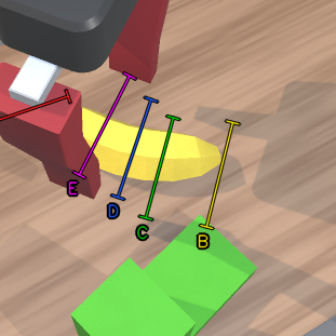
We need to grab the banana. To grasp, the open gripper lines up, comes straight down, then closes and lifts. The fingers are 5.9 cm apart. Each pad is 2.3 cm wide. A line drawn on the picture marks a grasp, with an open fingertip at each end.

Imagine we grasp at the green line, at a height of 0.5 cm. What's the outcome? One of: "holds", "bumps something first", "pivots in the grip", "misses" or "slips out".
holds
